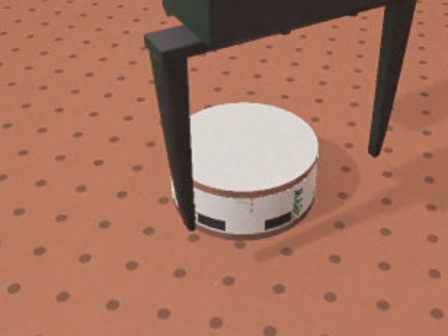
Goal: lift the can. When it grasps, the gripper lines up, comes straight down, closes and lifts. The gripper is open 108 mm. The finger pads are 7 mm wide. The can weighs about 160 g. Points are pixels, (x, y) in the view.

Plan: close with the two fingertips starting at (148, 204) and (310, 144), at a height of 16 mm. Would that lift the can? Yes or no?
Yes
